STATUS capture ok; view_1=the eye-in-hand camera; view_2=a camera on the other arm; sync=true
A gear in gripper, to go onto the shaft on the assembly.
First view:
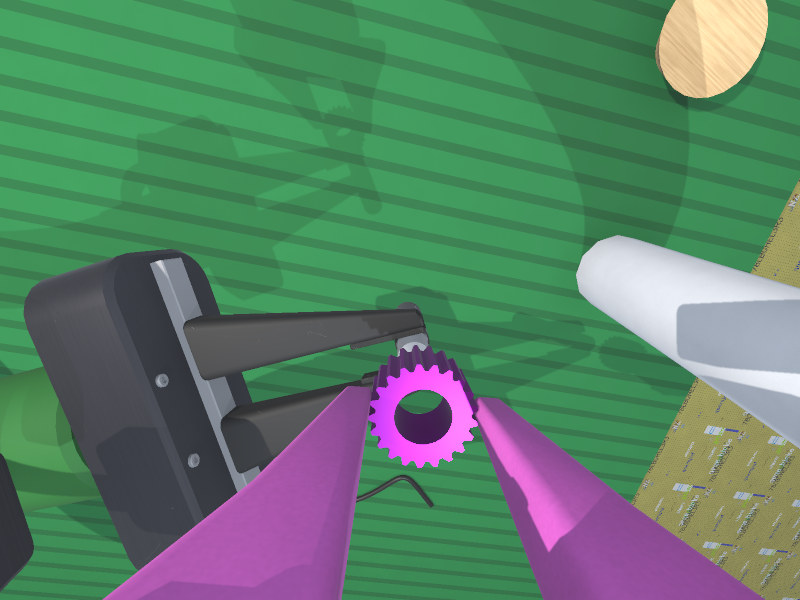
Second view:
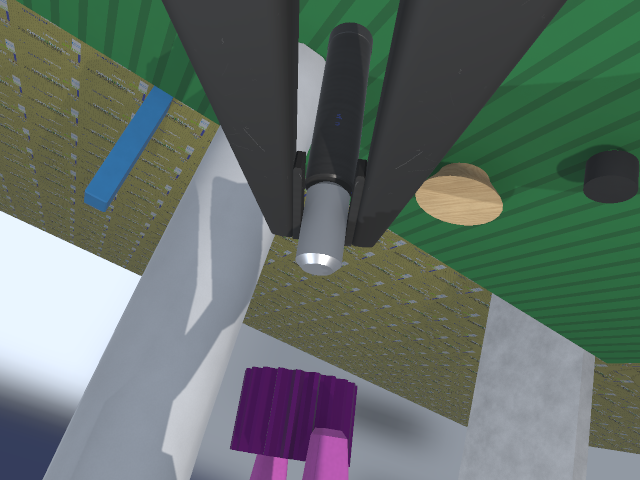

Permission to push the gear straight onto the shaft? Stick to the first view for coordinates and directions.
Yes. It's lined up and straight, so slide it straight on.
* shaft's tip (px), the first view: x=414, y=360
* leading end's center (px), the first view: x=419, y=390
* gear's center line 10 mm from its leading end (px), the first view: x=421, y=404
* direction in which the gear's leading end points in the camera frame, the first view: [-0.01, -0.16, 0.99]
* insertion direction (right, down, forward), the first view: [-0.01, -0.16, 0.99]
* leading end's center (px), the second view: x=301, y=378
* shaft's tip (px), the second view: x=317, y=269
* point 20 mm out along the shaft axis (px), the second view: x=306, y=343
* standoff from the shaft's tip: 0.0285 m
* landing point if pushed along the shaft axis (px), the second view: x=317, y=269
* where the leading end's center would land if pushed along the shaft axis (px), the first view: x=414, y=360

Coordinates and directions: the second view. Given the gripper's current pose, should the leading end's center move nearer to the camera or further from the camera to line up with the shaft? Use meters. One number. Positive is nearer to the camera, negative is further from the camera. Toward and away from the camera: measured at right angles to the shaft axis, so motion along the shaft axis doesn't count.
0.0000
